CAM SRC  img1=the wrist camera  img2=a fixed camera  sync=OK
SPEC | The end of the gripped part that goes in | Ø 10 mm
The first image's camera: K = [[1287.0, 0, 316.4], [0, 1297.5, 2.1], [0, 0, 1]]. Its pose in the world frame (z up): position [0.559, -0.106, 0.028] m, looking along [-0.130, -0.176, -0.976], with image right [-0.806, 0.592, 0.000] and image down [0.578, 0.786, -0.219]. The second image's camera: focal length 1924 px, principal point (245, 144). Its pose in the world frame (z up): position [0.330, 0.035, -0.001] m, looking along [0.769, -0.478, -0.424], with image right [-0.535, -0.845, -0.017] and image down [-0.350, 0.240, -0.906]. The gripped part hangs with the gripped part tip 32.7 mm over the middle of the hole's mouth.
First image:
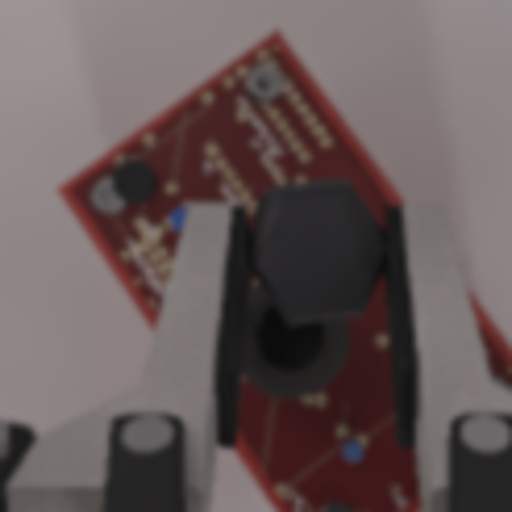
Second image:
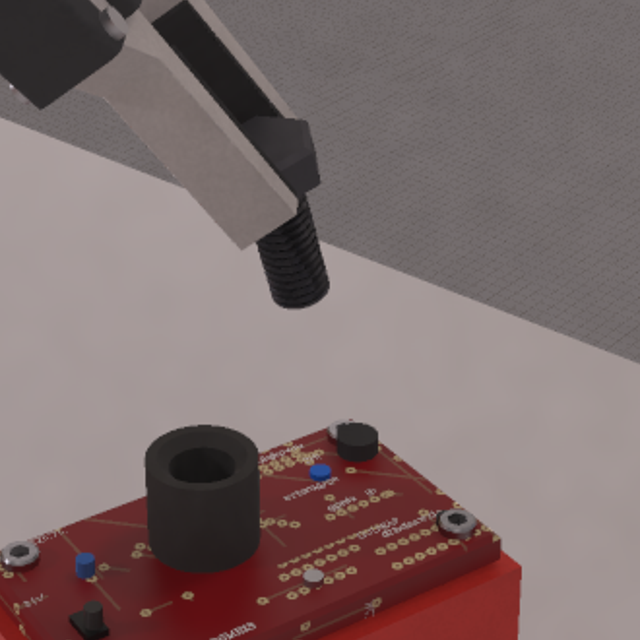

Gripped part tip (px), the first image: (286, 217)
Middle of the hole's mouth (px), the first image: (289, 336)
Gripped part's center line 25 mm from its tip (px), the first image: (315, 248)
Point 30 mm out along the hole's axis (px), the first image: (285, 343)
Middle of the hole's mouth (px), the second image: (201, 456)
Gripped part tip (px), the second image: (301, 291)
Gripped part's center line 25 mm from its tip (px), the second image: (266, 167)
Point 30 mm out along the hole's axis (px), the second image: (196, 303)
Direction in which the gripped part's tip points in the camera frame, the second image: [0.23, 0.81, 0.54]
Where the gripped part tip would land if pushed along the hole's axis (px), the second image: (302, 459)
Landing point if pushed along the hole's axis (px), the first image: (291, 228)
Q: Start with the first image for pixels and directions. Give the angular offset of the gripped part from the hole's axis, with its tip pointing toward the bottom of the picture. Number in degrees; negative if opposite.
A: -12
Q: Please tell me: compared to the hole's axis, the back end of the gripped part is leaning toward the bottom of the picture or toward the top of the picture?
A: Down
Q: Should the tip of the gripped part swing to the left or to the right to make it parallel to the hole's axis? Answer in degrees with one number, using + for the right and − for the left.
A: 9
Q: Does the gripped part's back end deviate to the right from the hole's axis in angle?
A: Yes
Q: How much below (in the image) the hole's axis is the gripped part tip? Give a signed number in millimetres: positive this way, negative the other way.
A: -17.1
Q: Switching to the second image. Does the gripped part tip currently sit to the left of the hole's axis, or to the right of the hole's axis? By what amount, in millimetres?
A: Right, 17.0 mm
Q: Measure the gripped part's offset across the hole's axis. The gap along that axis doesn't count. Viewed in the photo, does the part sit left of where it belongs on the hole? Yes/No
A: No
